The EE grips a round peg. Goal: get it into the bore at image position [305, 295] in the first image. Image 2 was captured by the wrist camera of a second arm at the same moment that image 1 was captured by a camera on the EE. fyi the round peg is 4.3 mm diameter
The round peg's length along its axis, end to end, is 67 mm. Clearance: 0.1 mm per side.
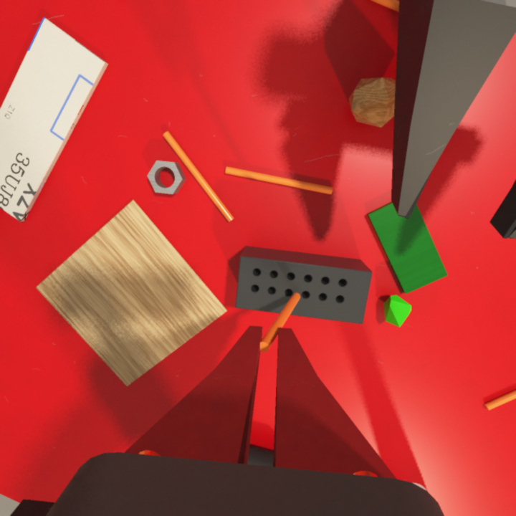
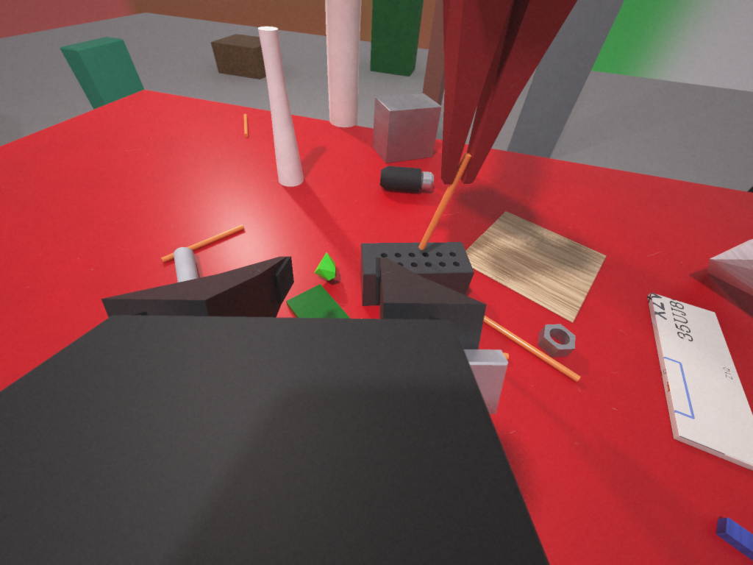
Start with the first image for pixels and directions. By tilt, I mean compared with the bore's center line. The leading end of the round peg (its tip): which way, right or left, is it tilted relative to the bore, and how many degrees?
Right, 13°
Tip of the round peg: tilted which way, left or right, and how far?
13° to the right
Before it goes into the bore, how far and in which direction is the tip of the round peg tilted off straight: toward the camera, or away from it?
3° away from the camera
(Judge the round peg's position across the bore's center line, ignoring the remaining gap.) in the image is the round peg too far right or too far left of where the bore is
too far left
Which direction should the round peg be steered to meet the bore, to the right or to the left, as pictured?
It should be steered to the right.
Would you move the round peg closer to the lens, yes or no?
No
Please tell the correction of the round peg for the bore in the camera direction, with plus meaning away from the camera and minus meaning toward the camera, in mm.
+2.1 mm
